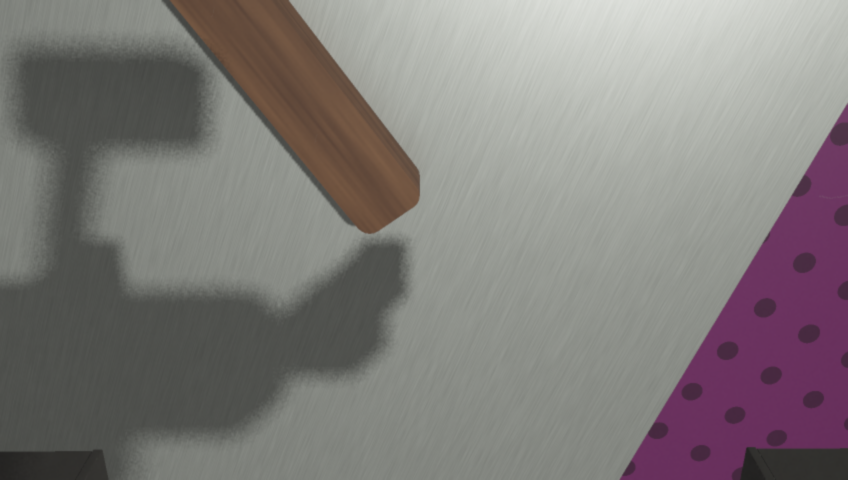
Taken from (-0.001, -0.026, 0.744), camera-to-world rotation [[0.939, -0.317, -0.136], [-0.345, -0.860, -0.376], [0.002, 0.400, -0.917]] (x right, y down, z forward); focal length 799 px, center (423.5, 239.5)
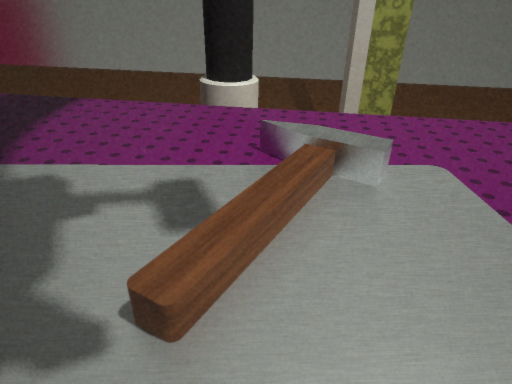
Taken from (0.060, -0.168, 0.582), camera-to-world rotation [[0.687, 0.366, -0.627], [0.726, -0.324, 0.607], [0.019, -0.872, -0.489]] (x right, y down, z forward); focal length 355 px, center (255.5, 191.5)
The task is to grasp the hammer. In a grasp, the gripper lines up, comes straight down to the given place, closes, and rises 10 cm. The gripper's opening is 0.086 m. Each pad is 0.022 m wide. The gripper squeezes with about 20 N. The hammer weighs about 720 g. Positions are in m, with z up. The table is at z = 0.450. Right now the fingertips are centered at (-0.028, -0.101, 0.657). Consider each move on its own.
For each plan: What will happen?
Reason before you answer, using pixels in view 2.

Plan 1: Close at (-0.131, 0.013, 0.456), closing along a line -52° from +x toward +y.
Open fingertips: (243, 194) and (259, 149)
Their height above the table: 0.006 m
Way in: a finger hits the hammer at (272, 124).
Answer: A finger hits the hammer on the way in.

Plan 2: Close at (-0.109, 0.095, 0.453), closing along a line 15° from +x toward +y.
Open fingertips: (292, 145) and (380, 166)
Their height above the table: 0.003 m
Way in: a finger hits the hammer at (383, 140).
Answer: A finger hits the hammer on the way in.
